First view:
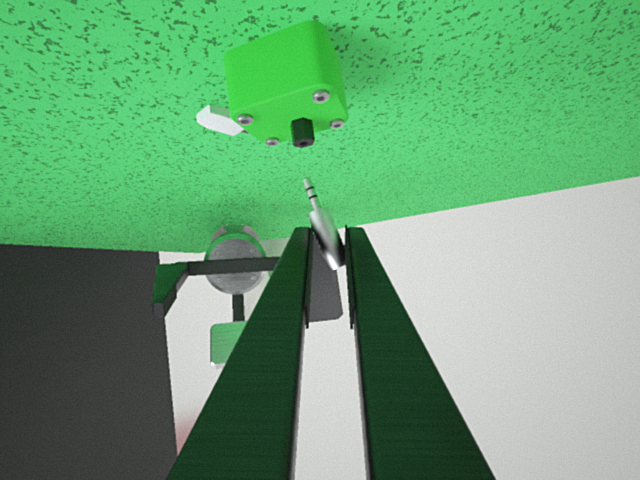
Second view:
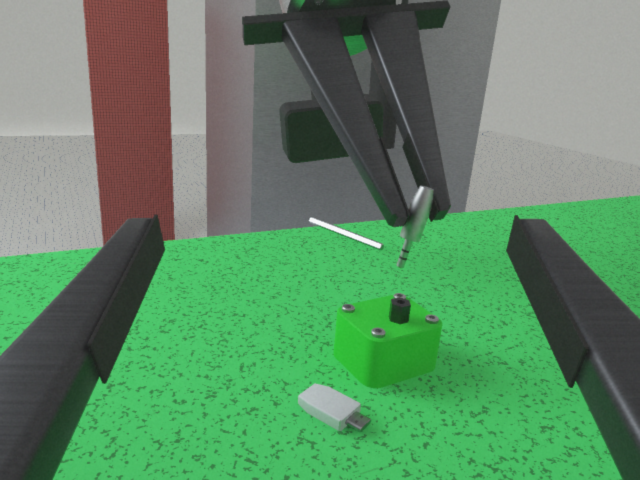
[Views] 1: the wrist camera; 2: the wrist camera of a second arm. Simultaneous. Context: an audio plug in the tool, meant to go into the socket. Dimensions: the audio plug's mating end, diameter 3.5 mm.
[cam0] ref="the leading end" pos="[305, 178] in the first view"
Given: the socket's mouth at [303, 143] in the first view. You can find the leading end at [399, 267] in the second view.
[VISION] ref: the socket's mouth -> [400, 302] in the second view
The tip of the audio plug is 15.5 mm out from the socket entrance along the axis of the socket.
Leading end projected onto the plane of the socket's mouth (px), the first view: [300, 140]
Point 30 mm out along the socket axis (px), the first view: [314, 215]
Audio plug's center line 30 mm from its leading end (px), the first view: [333, 250]
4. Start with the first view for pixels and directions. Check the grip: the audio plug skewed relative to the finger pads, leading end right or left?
Left
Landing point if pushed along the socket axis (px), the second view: [395, 298]
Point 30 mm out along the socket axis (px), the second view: [409, 239]
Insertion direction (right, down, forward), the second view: [-0.07, 0.93, 0.35]
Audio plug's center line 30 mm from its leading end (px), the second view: [421, 203]
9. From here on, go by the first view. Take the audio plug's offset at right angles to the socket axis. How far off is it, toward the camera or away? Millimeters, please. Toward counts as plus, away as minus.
+3.2 mm
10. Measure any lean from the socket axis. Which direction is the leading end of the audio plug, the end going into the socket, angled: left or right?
left
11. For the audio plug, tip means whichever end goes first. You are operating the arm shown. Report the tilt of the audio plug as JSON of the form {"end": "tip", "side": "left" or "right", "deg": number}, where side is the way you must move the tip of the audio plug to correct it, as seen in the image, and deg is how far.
{"end": "tip", "side": "right", "deg": 12}
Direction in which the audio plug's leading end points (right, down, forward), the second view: [-0.27, 0.92, 0.28]
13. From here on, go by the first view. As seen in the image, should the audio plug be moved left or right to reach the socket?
Right
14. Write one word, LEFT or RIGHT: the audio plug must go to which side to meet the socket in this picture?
RIGHT
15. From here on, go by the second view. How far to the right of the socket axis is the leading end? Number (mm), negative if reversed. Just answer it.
-2.4
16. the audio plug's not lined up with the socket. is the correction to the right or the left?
to the right
